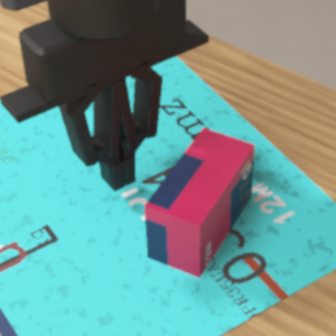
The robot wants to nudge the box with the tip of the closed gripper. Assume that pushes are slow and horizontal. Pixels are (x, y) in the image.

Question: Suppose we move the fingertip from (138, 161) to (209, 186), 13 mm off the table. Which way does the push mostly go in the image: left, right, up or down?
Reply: right

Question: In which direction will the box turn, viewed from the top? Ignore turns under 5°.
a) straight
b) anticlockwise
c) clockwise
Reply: c
